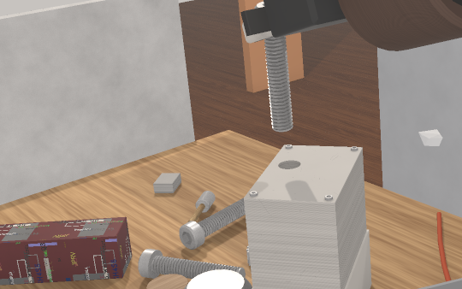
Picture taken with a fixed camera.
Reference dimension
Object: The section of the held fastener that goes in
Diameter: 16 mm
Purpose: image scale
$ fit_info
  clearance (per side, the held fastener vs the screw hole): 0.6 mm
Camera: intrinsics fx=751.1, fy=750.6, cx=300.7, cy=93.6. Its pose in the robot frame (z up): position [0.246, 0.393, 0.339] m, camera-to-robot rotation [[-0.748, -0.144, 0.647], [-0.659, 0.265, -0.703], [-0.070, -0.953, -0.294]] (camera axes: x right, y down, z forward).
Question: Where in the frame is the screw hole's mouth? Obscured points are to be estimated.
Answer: (289, 164)

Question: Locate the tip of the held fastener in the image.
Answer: (282, 127)

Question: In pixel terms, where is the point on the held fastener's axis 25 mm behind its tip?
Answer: (280, 96)

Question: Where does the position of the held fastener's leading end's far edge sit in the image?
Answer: (282, 123)

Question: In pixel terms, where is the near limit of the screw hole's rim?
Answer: (289, 169)

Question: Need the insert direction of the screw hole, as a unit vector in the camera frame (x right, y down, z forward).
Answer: [0.07, 0.95, 0.29]

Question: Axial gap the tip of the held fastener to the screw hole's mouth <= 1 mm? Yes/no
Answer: No

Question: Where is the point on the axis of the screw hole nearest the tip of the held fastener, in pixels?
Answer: (286, 126)

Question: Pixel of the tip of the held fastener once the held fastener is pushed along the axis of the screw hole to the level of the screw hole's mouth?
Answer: (285, 165)

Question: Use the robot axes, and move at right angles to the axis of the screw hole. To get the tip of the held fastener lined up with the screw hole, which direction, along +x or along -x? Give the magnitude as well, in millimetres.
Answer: 0.9 mm -x

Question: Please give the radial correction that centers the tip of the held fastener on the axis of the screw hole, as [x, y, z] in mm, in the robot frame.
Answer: [-0.9, -3.0, 0.0]

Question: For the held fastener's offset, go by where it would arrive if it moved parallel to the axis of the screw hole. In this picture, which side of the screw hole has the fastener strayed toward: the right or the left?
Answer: It has strayed toward the left.

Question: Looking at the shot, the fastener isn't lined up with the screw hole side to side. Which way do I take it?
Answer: Right

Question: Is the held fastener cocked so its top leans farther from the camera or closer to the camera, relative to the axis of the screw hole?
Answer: Closer

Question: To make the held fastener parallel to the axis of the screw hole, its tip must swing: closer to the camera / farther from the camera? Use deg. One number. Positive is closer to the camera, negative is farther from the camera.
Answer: 6
